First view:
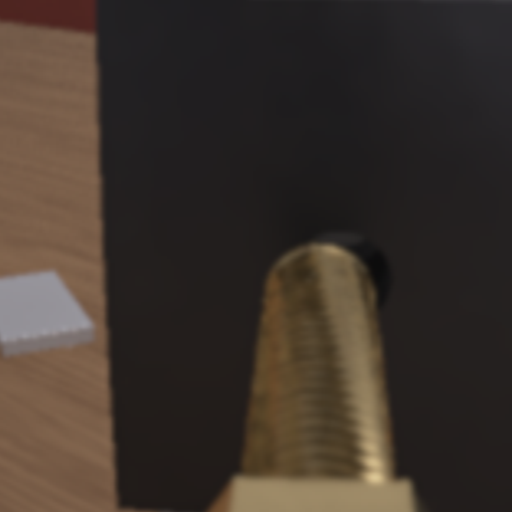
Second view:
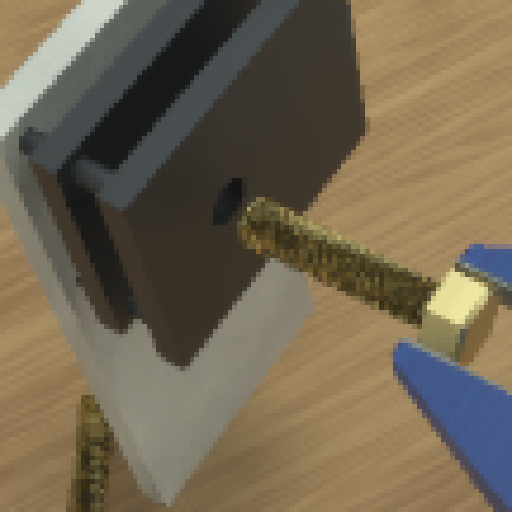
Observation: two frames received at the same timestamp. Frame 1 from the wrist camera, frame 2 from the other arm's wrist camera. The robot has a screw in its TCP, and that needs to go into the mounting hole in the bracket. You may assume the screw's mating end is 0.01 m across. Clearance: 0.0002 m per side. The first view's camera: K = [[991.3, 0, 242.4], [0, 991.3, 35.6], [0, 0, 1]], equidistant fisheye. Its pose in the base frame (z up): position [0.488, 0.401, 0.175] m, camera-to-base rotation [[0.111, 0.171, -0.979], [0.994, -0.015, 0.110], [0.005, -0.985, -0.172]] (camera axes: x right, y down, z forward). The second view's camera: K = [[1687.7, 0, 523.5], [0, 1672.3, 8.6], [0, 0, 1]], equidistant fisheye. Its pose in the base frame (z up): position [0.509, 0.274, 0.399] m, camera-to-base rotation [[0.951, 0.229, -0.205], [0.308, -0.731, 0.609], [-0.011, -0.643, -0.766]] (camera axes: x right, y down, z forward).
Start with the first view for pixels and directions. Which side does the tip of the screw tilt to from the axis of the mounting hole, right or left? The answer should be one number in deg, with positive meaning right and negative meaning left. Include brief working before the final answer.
Tip at [319, 291]
30 mm back along its center line: [317, 481]
If it were straight, that would be at [308, 480]
The difference has a component of 9.3 px right
At about 15.48 px/mm, that's 9.3 / 15.48 = 0.6 mm
Its rear end leans asin(0.6 / 30) = 1° that way, so its tip points left
So: -1

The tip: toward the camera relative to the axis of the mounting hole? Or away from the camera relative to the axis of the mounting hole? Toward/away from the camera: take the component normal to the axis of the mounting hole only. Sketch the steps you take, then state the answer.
The first view: tip at [319, 291], mounting hole at [339, 280]
The second view: tip at [251, 219], mounting hole at [228, 202]
Let g be the gap along the axis, d the offset away from the first view's camera, and s the offset to the right in the first view
s ≈ -1.9 mm
In the first view it looks 1.0 mm out along the axis: 0.41 g + 0.91 d + 0.02 s = 1.0
In the second view it looks 5.3 mm out along the axis: 0.91 g + 0.39 d + 0.17 s = 5.3
Solving: g = 7.1 mm, d = -2.0 mm
So: toward

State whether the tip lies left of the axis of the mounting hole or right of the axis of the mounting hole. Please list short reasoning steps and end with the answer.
Tip at [319, 291], mounting hole at [339, 280]
Gap along the axis ≈ 7.1 mm
Pushed straight in, it lands at [320, 262]
Its miss has a component of 19.6 px left
Scale that way ≈ 10.09 px/mm
Offset = 19.6 / 10.09 = 1.9 mm
So: left

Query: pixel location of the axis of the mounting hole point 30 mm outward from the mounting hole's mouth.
[338, 446]

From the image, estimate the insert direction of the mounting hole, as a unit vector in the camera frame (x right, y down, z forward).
[0.09, -0.17, 0.98]

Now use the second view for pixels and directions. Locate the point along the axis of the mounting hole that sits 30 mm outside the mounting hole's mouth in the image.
[360, 269]

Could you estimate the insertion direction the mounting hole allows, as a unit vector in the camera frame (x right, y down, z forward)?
[-0.87, -0.37, 0.32]

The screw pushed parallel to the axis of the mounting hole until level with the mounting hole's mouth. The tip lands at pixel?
[221, 203]
